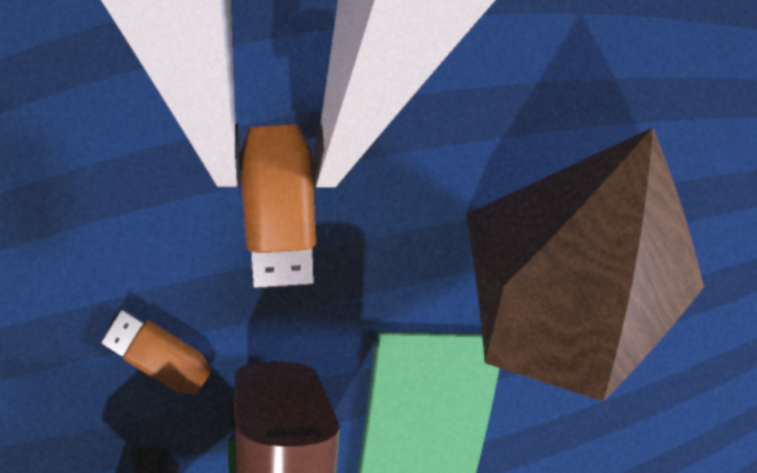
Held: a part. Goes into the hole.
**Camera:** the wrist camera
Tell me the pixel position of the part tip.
(283, 283)
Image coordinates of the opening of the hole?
(293, 431)
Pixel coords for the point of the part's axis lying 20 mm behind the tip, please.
(278, 201)
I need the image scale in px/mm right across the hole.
3.9
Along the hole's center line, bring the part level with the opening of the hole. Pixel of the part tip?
(281, 423)
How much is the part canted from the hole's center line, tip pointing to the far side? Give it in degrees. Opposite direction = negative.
6
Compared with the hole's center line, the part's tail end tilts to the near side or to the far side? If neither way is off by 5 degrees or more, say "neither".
near side
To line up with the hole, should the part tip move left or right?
right
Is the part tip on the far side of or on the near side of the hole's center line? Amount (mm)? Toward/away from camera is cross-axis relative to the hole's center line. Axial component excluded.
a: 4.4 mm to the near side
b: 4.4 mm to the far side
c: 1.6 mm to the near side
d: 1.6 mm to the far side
b
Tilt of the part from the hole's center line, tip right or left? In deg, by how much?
3 degrees right
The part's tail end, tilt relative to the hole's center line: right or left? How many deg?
3 degrees left
